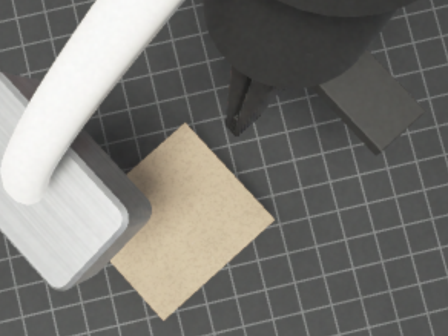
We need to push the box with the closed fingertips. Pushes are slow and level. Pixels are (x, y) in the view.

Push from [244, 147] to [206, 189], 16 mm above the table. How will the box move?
It slides along with almost no turn.
